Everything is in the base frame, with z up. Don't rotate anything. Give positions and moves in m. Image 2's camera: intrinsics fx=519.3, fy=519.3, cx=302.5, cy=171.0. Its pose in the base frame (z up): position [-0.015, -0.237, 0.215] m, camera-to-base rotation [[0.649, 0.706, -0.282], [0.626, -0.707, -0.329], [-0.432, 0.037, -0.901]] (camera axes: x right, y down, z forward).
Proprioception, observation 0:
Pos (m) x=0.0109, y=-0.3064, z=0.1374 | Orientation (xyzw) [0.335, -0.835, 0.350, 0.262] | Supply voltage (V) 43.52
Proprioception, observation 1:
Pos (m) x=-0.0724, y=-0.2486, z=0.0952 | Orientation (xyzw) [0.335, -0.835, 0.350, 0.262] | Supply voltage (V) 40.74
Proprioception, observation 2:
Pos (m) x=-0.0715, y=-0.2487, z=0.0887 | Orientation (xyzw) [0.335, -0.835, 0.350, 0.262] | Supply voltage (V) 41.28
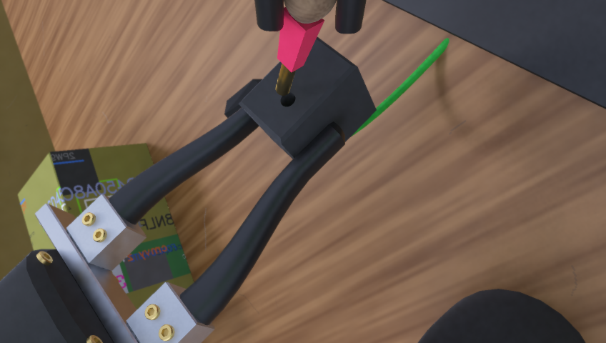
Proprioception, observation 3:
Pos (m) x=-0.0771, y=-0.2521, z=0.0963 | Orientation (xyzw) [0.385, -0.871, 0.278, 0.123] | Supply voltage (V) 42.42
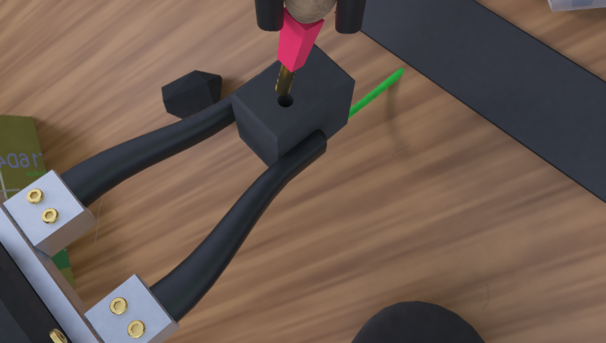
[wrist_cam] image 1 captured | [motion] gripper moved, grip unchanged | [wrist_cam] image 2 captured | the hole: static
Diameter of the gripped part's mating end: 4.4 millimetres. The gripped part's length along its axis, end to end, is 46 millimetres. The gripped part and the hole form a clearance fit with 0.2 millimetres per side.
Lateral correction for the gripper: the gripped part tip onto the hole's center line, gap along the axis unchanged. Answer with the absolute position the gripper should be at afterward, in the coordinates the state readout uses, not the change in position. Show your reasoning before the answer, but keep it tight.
Now at x=-0.0771, y=-0.2521, z=0.0963
Move by x=0.0021, y=-0.0004, z=0.0003
x: -0.0771 + 0.0021 = -0.0750
y: -0.2521 - 0.0004 = -0.2525
z: 0.0963 + 0.0003 = 0.0966
Answer: x=-0.0750, y=-0.2525, z=0.0966
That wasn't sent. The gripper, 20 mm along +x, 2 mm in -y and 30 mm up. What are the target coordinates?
x=-0.0571, y=-0.2541, z=0.1263
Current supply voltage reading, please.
42.42 V
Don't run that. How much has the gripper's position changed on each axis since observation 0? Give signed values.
x=-0.0880, y=0.0543, z=-0.0411
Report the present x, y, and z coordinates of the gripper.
x=-0.0771, y=-0.2521, z=0.0963
